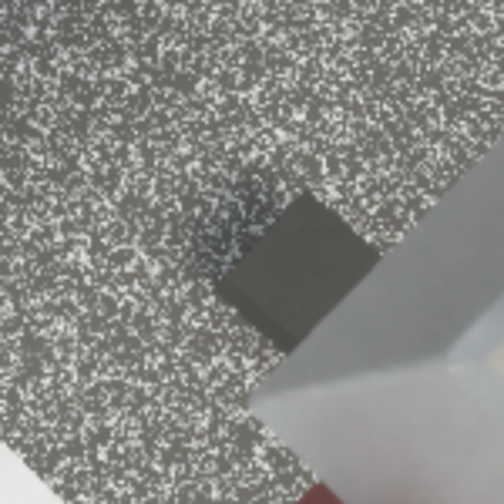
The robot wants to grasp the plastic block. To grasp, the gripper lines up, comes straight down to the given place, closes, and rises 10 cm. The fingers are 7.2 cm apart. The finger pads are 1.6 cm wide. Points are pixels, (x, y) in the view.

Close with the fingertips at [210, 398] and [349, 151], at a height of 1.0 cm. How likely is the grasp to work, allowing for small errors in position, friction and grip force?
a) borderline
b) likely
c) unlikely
b
